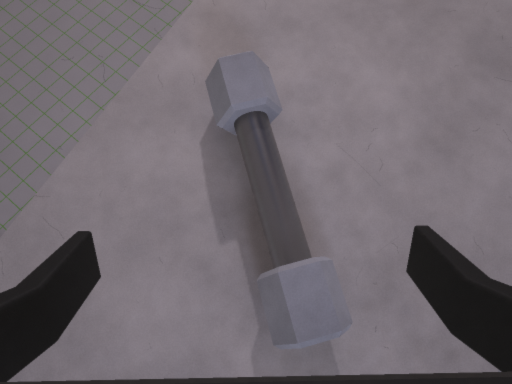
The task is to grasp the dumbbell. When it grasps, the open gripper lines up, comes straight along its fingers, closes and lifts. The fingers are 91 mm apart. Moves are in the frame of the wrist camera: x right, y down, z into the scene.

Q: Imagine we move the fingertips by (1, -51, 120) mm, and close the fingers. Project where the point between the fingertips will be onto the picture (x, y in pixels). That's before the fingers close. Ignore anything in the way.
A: (256, 139)

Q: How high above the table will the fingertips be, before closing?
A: 30 mm

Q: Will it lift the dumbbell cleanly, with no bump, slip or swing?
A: No.

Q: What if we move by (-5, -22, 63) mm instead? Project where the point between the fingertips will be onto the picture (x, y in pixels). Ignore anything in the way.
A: (244, 183)

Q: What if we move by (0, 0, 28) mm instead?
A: (254, 239)

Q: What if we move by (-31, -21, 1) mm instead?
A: (148, 182)

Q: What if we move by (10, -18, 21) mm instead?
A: (282, 189)

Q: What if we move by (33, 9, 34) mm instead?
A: (339, 261)

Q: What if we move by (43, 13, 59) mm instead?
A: (347, 258)

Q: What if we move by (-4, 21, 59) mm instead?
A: (245, 274)

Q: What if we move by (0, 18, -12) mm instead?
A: (253, 333)
